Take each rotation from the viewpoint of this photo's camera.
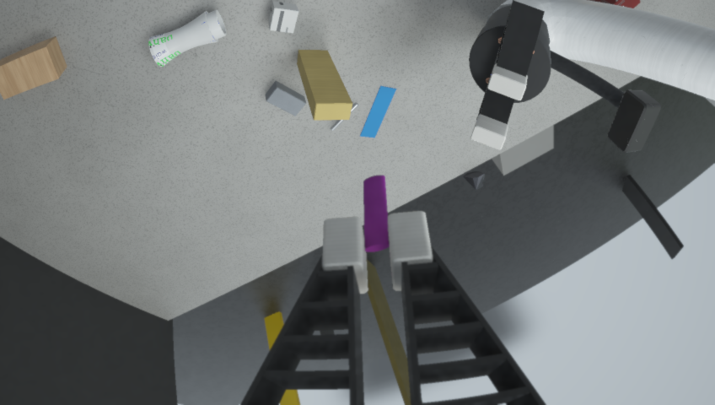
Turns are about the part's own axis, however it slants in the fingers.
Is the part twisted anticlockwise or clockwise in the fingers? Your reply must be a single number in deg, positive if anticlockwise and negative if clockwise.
18
